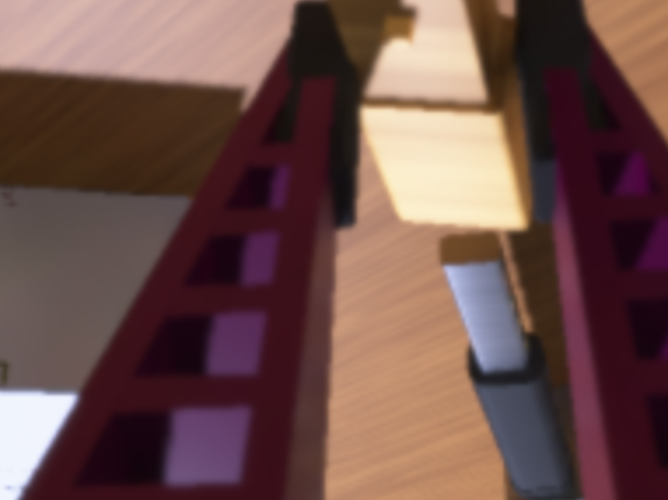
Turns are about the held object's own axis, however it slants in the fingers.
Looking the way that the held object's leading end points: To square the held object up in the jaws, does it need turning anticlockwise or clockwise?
Anticlockwise

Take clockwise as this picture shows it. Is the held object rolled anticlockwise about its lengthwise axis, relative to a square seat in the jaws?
No

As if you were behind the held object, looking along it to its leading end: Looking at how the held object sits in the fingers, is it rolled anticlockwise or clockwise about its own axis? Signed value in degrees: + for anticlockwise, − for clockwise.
-10
